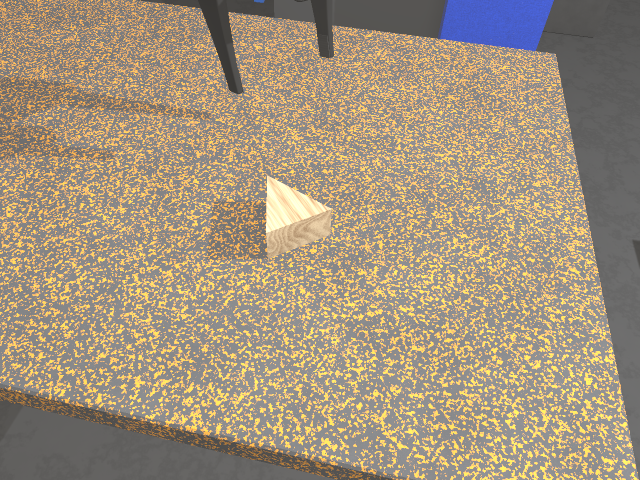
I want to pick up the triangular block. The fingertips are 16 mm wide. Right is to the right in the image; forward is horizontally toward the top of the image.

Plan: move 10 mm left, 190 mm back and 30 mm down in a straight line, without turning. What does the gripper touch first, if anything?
Nothing
